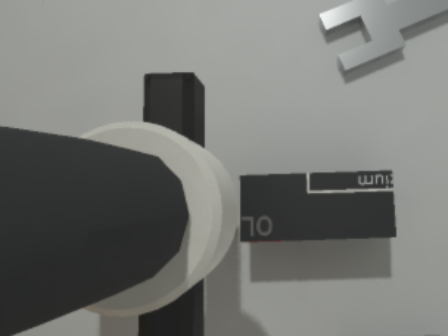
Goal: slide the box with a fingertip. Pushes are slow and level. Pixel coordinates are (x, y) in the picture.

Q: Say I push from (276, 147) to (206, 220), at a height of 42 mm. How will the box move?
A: It slides, and turns counterclockwise by about 20° (seen from above).
